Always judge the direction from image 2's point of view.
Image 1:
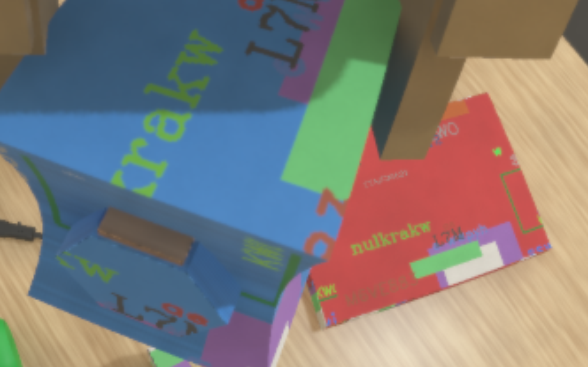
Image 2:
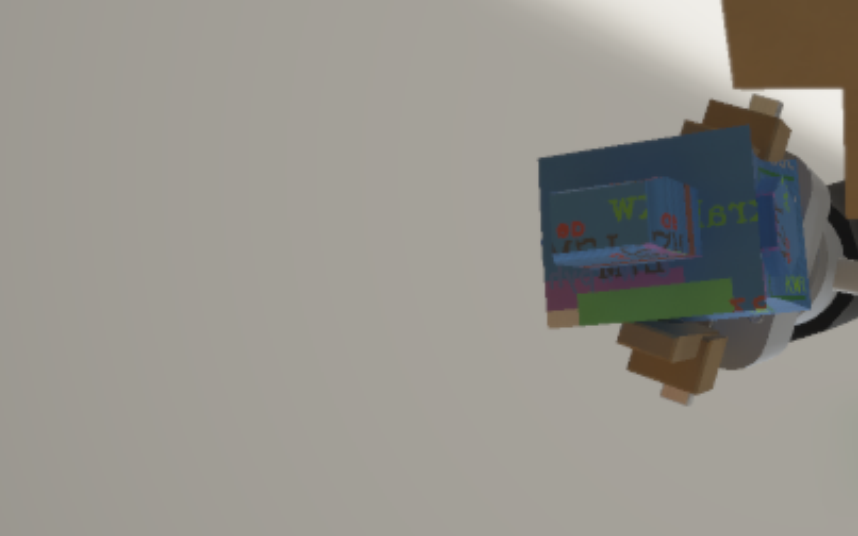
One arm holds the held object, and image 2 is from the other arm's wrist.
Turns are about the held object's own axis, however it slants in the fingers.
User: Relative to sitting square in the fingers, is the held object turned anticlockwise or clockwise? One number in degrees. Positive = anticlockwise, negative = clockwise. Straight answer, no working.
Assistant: 23.3
